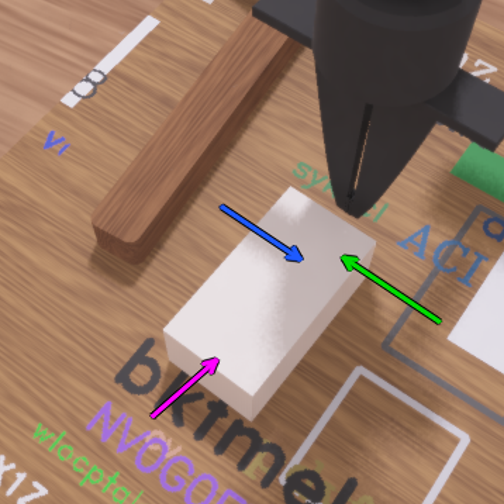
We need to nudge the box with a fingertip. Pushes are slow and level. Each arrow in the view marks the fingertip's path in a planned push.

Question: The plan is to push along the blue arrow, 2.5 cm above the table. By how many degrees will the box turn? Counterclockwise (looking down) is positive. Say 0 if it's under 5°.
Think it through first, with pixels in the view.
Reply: The push goes from (222, 207) to (299, 258).
In the view, it goes mostly right.
The center of mass is at (271, 301). Projected to the push's height, it's at (271, 295).
The push's line passes above the center of mass.
Pushing right, above the center of mass, turns it clockwise.
Answer: -31
